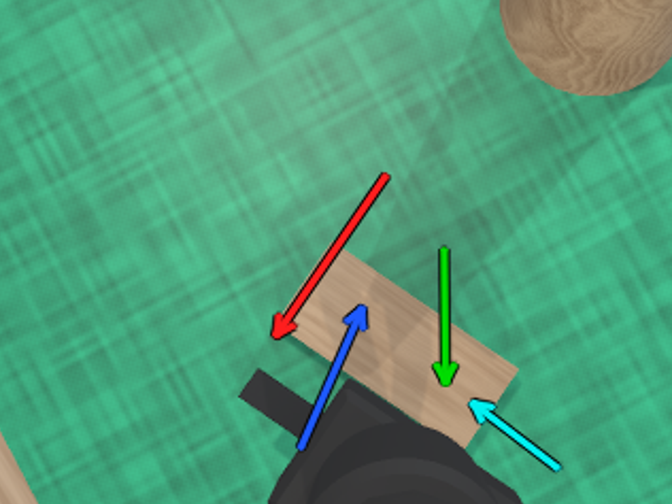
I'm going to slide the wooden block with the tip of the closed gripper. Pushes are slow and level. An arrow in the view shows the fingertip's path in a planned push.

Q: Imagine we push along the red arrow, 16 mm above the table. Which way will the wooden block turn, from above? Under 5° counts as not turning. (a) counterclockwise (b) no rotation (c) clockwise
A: a
